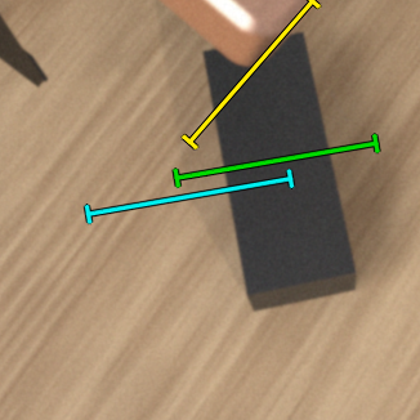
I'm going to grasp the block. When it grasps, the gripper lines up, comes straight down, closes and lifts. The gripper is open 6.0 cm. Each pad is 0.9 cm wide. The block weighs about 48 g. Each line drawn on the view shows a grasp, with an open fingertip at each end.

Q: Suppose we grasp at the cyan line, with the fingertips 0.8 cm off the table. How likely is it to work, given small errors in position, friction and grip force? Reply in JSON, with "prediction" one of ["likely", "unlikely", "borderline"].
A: {"prediction": "unlikely"}
